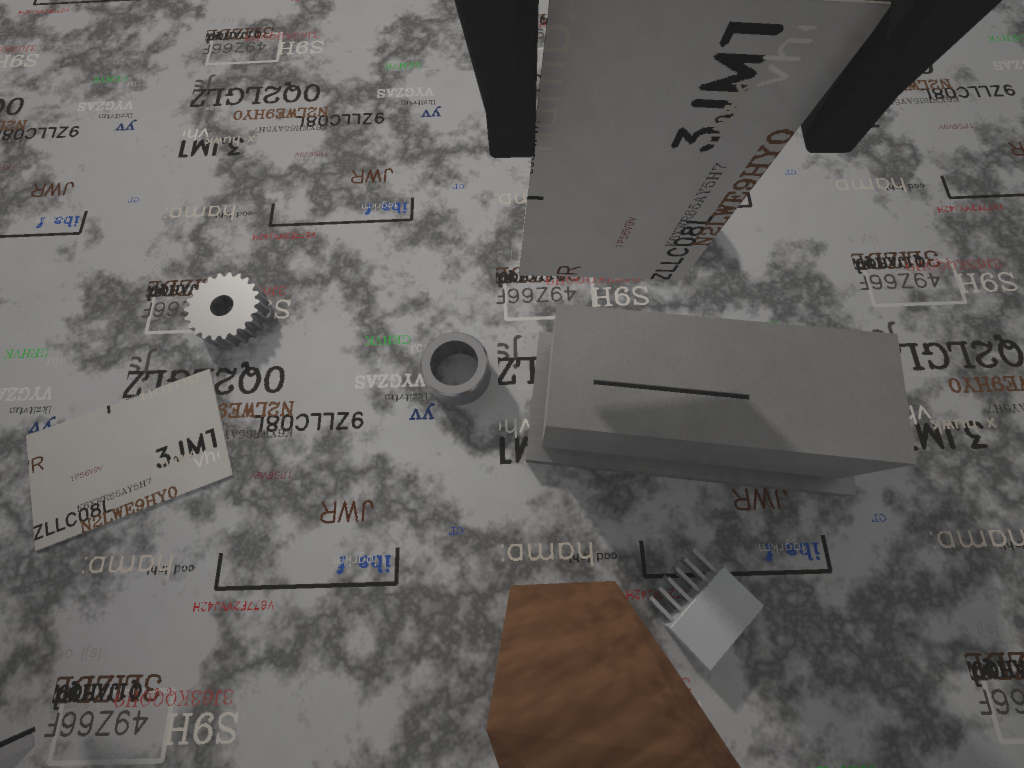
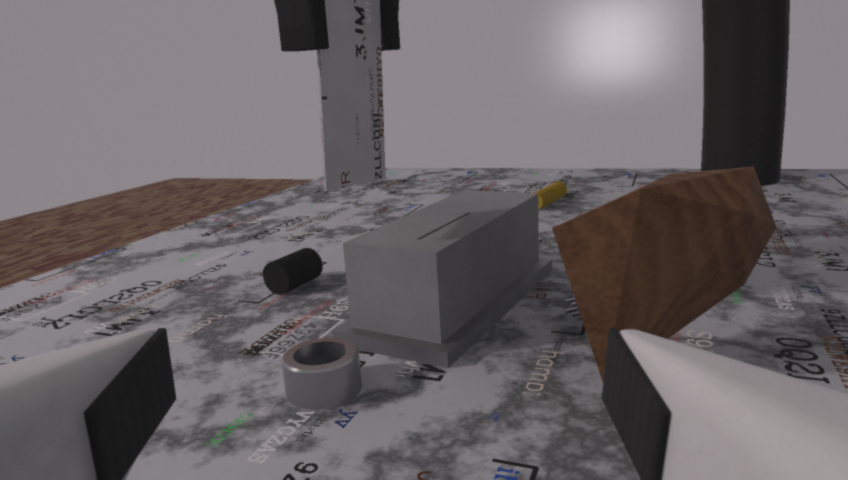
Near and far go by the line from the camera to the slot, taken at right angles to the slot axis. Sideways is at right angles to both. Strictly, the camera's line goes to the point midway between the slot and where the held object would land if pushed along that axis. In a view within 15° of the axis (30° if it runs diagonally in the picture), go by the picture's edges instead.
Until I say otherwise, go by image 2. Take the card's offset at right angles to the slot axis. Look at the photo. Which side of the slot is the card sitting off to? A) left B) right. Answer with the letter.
A
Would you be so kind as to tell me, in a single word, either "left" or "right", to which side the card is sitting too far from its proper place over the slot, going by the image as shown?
left
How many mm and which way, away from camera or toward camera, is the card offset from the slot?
11 mm toward the camera.
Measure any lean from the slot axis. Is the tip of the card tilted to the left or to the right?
The tip is tilted to the left.
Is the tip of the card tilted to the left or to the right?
The tip is tilted to the left.
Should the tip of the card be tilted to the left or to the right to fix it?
The tip should be tilted to the right.
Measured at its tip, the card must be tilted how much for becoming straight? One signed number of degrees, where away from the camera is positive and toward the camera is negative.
+3°
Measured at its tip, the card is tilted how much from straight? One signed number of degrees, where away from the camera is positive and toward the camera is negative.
-3°
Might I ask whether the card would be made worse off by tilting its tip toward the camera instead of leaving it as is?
Yes
